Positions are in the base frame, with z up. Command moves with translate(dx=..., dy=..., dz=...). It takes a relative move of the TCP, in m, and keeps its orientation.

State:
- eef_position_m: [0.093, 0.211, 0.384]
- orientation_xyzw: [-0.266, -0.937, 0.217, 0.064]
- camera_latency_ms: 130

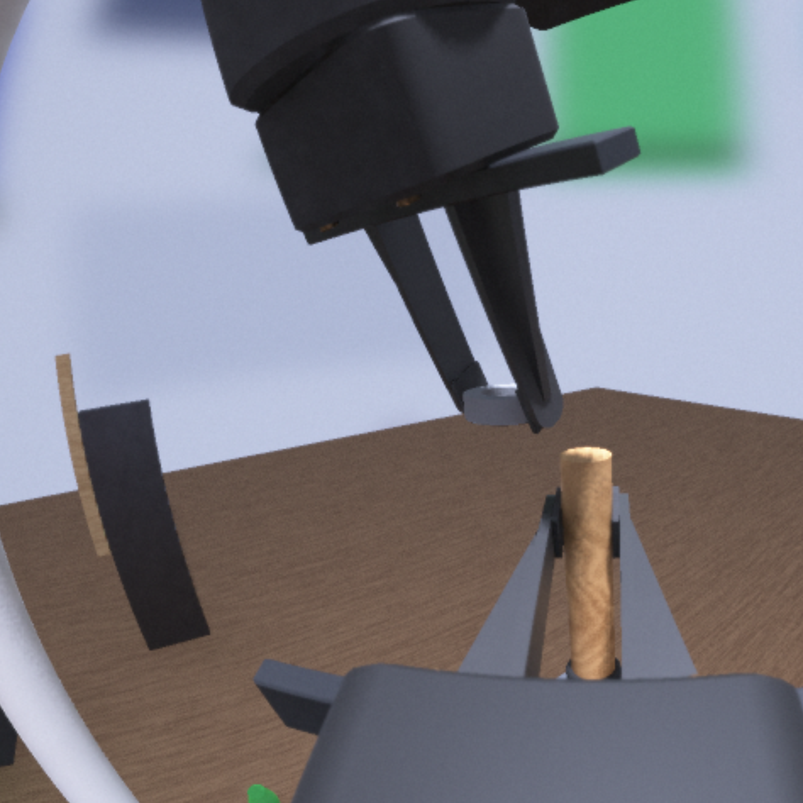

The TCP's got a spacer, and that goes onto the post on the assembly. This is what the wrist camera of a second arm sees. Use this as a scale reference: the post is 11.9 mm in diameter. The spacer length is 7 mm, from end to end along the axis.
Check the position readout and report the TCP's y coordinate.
0.211 m

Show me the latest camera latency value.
130 ms
